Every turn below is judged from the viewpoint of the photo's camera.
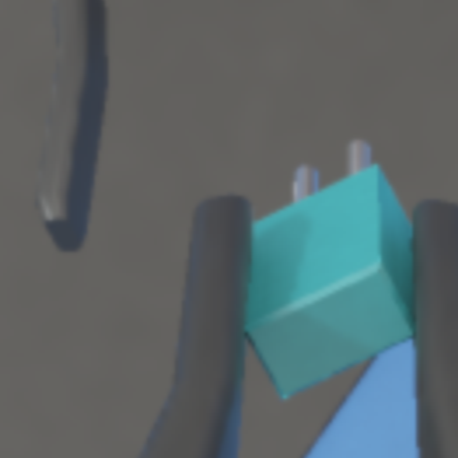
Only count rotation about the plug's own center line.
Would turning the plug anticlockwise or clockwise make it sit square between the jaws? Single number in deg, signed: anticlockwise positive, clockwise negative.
-28.6
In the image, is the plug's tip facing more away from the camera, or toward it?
Away
